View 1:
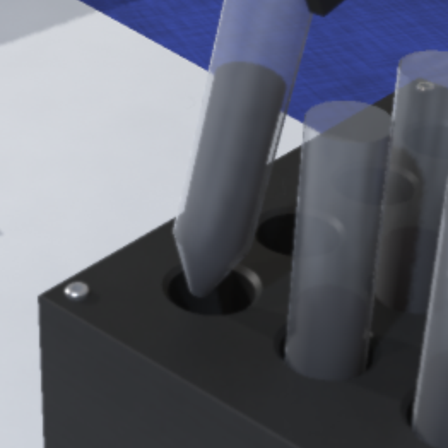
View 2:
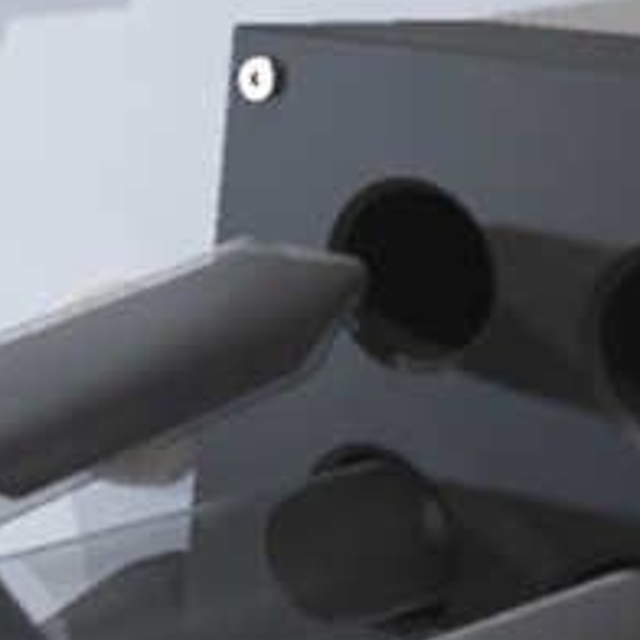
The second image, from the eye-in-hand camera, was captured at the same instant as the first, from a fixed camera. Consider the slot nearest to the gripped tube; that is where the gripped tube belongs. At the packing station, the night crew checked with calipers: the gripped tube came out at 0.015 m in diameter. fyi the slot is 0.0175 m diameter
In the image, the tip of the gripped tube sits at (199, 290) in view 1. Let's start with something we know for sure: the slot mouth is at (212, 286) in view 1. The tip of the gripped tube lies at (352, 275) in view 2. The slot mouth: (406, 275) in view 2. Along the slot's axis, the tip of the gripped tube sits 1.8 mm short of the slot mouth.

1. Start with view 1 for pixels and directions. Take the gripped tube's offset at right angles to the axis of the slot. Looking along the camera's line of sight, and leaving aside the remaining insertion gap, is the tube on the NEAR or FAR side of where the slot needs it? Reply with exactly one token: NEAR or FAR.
NEAR

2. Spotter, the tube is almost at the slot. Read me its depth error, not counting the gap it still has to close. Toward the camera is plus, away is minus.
+4.4 mm

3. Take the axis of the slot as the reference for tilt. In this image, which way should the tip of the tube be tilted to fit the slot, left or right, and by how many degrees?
Right, 9 degrees

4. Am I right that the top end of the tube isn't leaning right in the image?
No

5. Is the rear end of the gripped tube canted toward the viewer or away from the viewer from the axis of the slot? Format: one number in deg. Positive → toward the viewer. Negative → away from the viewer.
4
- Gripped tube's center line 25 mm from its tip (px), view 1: (224, 187)
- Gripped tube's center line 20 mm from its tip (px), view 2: (218, 332)
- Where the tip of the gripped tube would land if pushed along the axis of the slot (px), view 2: (364, 273)
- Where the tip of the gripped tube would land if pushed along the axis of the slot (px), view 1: (199, 298)
